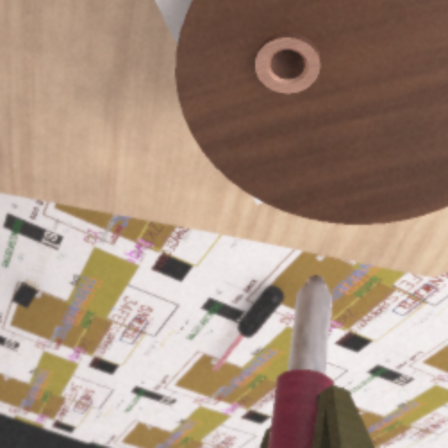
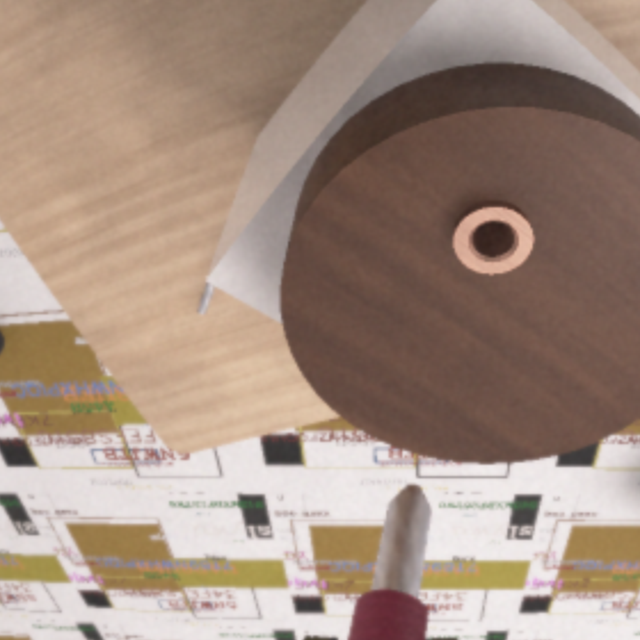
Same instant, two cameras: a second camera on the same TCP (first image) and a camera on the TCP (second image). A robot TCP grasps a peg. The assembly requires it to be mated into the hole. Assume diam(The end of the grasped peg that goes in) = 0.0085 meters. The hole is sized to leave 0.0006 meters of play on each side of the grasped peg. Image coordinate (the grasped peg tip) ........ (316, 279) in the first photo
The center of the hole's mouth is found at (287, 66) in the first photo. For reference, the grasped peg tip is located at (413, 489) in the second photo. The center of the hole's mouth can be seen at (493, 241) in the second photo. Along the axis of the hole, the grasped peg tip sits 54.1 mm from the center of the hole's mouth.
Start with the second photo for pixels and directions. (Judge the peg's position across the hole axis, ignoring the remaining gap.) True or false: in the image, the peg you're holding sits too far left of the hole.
True
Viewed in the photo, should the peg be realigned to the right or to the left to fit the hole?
Right
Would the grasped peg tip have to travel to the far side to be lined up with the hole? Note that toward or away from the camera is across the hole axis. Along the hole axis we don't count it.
No
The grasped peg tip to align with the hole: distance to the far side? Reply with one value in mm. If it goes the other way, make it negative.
-20.3
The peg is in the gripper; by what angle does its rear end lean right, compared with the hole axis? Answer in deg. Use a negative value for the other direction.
-8
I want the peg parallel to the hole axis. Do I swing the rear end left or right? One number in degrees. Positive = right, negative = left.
+8
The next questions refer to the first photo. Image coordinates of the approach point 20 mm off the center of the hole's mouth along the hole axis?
(284, 103)
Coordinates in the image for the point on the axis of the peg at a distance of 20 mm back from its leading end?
(308, 352)
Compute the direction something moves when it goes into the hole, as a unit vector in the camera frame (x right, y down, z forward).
[-0.01, -0.78, 0.63]
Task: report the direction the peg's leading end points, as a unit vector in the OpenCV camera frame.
[0.08, -0.84, 0.53]
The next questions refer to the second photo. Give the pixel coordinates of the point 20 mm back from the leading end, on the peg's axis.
(398, 574)
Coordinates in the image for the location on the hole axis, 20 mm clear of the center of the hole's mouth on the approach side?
(502, 292)
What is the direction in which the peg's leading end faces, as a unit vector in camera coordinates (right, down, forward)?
[0.14, -0.77, 0.63]
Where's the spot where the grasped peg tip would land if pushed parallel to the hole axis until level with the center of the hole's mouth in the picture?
(410, 318)
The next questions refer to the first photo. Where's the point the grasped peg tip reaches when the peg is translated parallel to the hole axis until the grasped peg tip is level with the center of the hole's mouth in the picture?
(316, 145)
